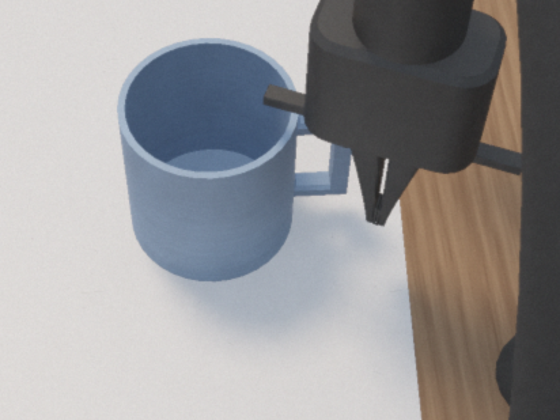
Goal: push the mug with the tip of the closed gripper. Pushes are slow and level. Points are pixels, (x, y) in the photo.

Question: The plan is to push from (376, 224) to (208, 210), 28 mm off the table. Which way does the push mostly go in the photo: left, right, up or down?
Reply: left

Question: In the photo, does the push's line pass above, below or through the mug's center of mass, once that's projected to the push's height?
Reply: Below it

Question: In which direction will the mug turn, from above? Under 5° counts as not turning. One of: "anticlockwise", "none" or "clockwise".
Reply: clockwise
